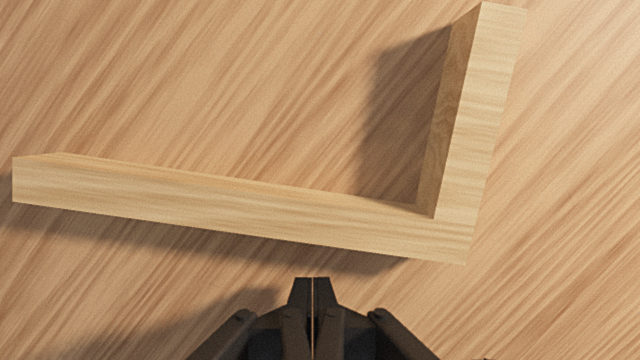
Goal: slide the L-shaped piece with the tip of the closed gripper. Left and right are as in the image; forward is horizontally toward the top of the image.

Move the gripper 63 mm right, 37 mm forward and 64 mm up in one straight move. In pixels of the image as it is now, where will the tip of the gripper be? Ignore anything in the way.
(615, 297)

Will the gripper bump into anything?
No
